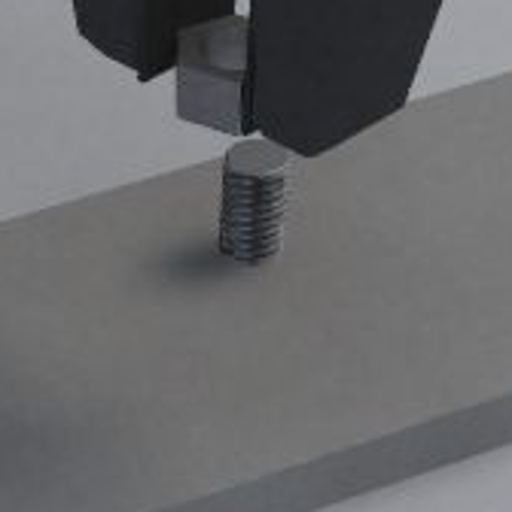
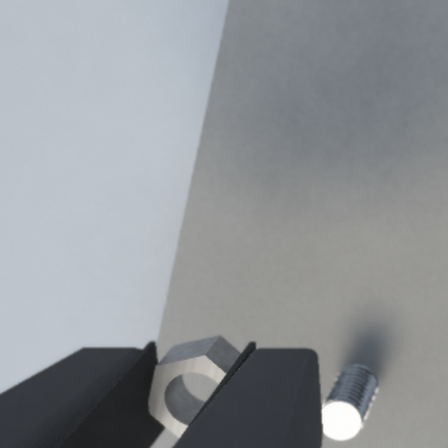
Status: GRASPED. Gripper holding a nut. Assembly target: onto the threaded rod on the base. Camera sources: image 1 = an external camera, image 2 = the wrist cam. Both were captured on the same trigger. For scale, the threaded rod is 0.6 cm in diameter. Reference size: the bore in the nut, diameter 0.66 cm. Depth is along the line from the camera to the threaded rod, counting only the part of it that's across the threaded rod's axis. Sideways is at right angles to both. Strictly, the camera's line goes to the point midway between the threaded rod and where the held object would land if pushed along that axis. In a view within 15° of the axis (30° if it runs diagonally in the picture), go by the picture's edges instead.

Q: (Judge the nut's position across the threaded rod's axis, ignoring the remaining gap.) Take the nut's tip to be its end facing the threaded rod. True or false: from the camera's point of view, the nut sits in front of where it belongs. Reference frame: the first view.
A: True
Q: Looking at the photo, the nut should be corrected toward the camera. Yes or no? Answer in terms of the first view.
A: No
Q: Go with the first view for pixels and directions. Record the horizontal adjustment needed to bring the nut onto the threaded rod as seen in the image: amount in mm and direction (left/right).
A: 2.2 mm right
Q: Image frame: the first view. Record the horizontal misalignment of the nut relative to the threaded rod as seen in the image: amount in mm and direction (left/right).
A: 2.2 mm left
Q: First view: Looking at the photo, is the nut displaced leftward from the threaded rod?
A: Yes
